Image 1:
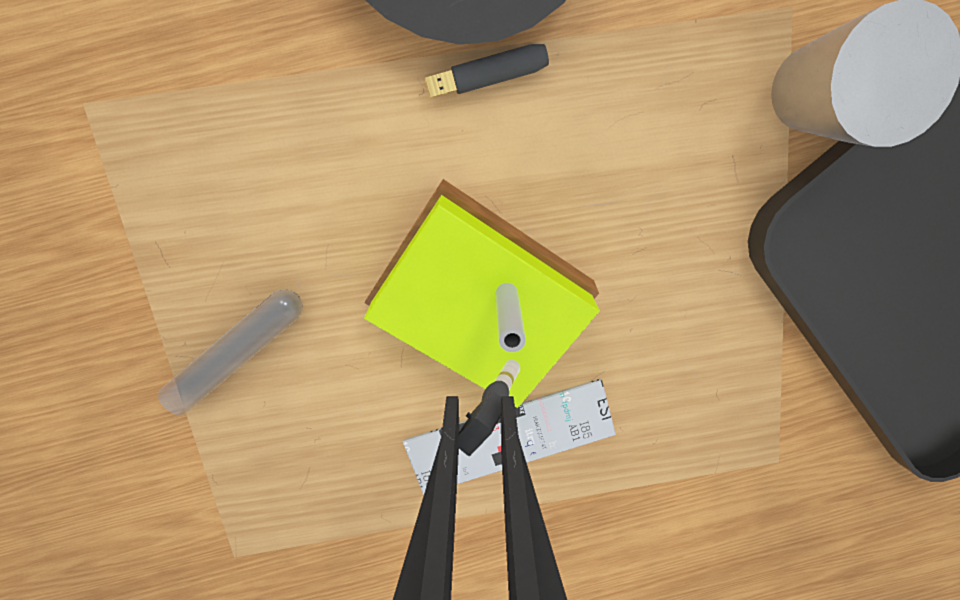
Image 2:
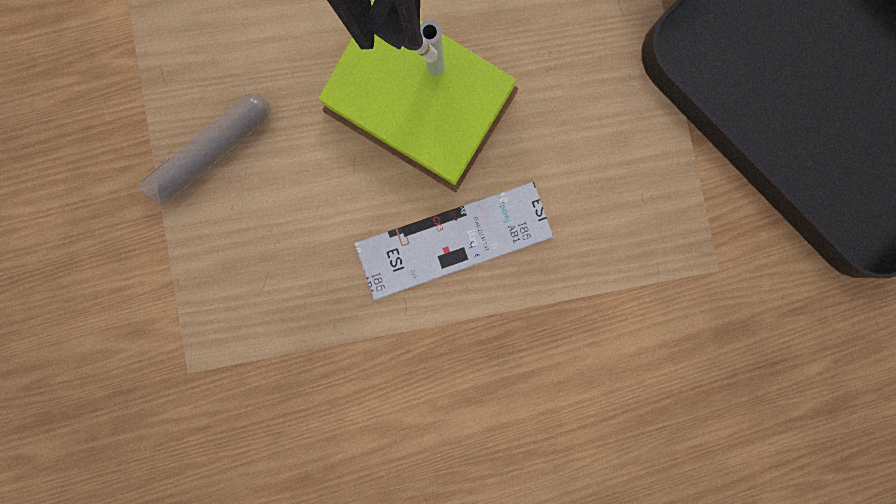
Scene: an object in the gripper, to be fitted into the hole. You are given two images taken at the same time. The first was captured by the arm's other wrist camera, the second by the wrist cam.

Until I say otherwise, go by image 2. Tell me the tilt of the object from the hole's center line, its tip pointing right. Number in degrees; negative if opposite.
18.7

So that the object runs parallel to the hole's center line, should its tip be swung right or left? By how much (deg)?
left, 18.7°

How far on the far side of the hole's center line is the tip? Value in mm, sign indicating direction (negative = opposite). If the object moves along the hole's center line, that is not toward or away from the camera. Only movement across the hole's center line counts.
-10

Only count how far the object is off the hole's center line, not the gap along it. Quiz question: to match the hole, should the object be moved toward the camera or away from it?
Away from it

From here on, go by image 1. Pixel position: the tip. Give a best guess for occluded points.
(513, 366)

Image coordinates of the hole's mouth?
(512, 340)

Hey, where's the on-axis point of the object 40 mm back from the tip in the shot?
(477, 428)

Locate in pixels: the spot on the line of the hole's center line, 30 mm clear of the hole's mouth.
(517, 385)

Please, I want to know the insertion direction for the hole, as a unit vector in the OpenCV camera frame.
[0.00, -0.40, 0.92]

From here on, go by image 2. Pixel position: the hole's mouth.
(429, 31)

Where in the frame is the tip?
(431, 55)

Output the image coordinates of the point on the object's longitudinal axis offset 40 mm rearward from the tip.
(385, 16)

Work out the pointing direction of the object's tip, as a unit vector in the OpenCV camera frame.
[0.36, -0.08, 0.93]

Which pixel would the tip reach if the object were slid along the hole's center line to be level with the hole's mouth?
(432, 56)

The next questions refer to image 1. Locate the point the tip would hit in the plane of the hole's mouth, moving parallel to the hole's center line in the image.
(512, 364)
